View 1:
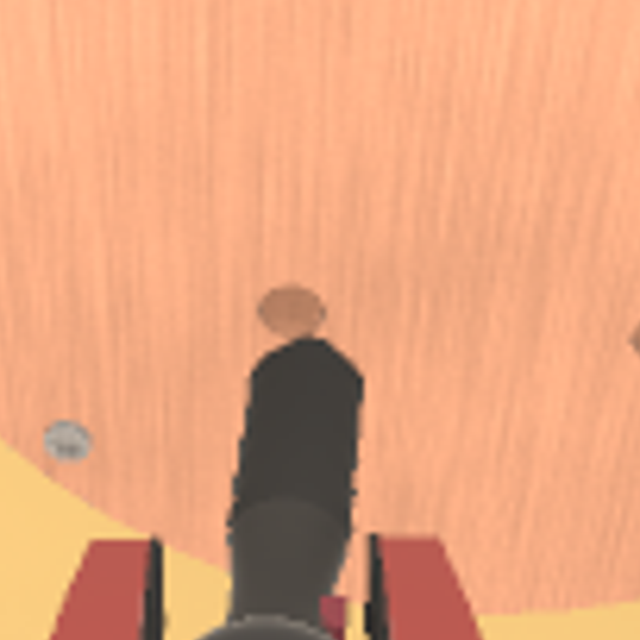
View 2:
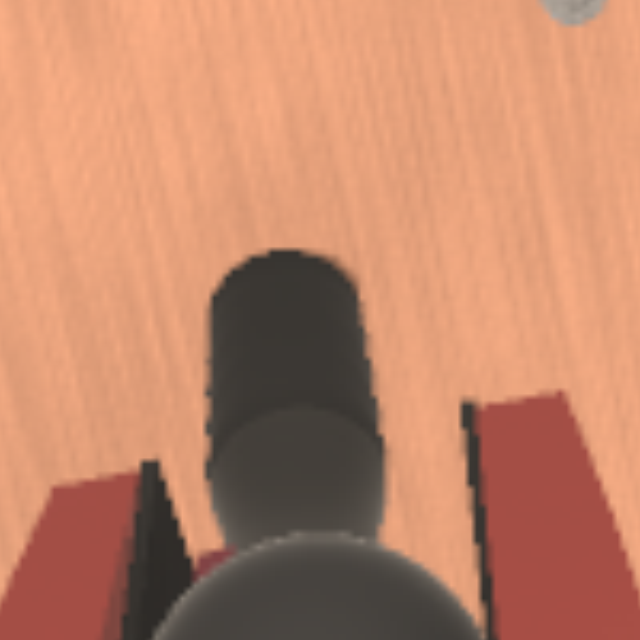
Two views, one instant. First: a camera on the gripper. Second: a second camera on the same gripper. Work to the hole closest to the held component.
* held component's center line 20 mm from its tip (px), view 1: [295, 476]
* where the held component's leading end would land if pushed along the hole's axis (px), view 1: [313, 331]

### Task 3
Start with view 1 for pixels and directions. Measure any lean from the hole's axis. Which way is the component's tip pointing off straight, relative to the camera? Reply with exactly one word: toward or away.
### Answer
away

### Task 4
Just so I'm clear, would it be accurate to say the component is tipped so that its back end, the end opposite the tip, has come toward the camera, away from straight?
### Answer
Yes
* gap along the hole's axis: 5.2 mm
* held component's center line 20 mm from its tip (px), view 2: [292, 412]
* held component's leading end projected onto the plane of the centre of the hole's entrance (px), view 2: [281, 272]
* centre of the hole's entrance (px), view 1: [291, 312]
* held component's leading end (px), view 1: [309, 361]
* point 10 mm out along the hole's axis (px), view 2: [320, 339]
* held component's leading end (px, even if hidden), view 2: [282, 295]

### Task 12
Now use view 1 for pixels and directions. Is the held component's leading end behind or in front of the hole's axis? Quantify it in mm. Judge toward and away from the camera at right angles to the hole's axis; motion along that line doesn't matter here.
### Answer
behind, 2.5 mm

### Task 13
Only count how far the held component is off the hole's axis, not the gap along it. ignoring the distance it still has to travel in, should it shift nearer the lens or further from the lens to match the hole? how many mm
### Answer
nearer the lens, 2.5 mm
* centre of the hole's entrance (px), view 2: [315, 294]
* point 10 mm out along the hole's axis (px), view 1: [284, 371]
